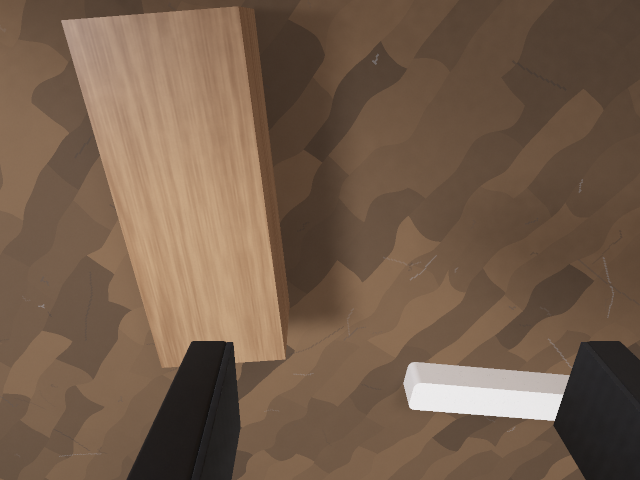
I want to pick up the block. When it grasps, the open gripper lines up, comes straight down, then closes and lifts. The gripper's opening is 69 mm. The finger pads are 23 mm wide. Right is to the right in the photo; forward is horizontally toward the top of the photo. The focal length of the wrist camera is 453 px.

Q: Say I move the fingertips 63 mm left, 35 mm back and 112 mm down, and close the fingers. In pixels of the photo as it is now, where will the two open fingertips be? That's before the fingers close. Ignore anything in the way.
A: (141, 267) and (290, 268)

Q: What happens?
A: It's held firmly, and lifts cleanly.

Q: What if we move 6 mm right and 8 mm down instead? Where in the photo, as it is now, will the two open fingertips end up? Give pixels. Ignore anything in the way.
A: (268, 359) and (572, 359)

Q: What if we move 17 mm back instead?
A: (243, 442) and (548, 440)

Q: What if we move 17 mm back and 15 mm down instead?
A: (251, 391) and (520, 390)

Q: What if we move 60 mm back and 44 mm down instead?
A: (269, 423) and (463, 423)
